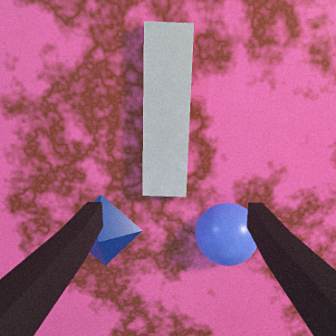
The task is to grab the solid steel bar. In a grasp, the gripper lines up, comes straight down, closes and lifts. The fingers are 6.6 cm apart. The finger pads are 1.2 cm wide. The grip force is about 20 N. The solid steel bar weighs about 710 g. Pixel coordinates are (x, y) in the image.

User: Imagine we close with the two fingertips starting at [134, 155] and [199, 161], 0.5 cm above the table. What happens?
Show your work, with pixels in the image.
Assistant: Way in: clear.
The fingers overlap it by 0.7 cm from their tips.
Width at the pads: 4.4 cm
Once gripped, the pads press on it about 5° from head-on.
Weight: about 710 g
Center of mass: [166, 114], 4.4 cm horizontally from the middle of where it's gripped
That's more twist than the pads can resist.
Answer: It swings in the fingers, since they grip too far from its center of mass.
